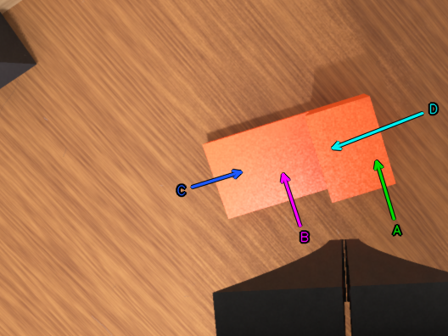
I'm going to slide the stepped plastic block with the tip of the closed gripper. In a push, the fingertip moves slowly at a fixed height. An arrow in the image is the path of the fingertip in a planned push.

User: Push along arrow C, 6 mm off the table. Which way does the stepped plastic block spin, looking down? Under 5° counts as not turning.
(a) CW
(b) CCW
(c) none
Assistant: c
